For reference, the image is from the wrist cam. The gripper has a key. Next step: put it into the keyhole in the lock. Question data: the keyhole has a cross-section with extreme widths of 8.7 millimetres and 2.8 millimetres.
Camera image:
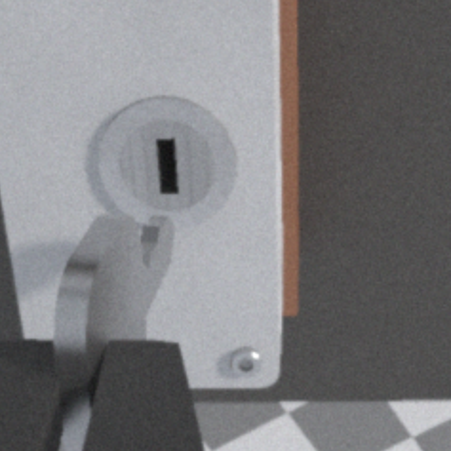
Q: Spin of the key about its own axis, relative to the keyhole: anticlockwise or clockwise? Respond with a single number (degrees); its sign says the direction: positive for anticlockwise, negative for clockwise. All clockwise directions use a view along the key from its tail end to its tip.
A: -2
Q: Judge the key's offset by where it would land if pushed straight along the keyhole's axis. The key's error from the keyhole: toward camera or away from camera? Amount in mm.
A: Away from camera, 6.4 mm.
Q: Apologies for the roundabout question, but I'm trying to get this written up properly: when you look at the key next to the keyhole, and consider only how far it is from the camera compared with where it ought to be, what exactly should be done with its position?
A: Move it closer to the camera
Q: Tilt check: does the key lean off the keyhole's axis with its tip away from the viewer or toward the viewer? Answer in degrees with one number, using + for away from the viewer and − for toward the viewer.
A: 0
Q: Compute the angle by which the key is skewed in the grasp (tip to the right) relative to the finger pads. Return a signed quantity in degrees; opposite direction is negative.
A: 7
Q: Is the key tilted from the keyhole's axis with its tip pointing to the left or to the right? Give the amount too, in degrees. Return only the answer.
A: Right, 5°
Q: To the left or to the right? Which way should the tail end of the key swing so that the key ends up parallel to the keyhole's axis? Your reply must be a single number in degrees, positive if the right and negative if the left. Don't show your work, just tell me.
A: 5
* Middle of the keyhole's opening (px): [167, 166]
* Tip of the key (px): [165, 227]
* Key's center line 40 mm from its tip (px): [97, 362]
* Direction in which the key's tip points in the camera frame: [0.11, -0.53, 0.84]
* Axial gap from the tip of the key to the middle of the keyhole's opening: 6.9 mm
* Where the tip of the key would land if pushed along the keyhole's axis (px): [170, 208]
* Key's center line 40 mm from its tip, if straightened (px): [128, 373]
